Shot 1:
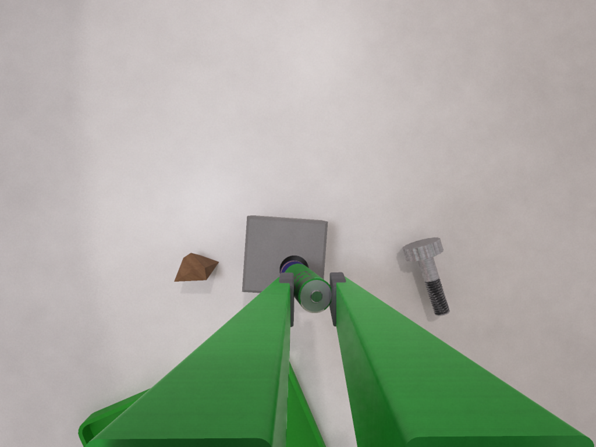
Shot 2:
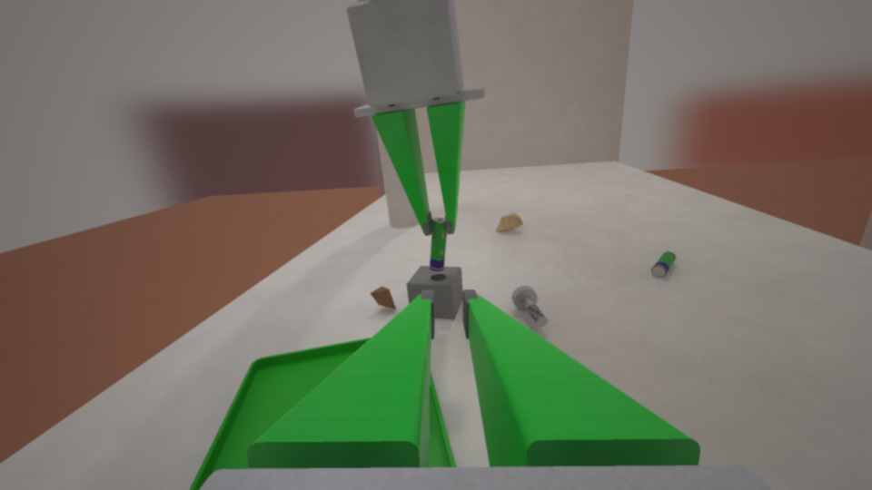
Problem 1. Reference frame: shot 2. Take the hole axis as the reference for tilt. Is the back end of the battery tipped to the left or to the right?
right
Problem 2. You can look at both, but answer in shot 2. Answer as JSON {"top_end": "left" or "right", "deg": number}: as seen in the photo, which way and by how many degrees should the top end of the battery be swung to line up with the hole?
{"top_end": "left", "deg": 8.6}
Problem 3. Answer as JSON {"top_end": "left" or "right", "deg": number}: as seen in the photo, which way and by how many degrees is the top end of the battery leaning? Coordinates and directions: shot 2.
{"top_end": "right", "deg": 8.6}
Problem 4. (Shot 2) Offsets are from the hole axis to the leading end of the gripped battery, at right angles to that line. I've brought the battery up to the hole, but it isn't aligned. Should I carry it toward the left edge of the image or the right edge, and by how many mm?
The right edge, 0.9 mm
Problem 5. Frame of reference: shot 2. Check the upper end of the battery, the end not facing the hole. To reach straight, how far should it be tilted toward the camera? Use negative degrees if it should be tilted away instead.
-3.1°
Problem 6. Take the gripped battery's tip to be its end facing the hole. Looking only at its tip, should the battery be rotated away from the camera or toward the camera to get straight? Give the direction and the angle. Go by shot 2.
Toward the camera, 3.1°
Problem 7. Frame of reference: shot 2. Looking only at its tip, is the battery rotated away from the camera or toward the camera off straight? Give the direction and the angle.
Away from the camera, 3.1°
